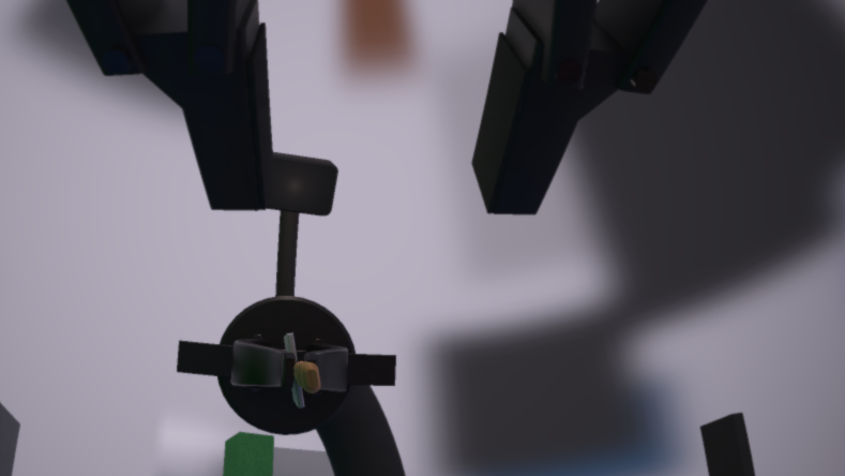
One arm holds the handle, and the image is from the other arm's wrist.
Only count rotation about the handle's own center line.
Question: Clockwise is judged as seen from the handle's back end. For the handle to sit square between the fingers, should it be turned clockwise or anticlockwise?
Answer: Anticlockwise
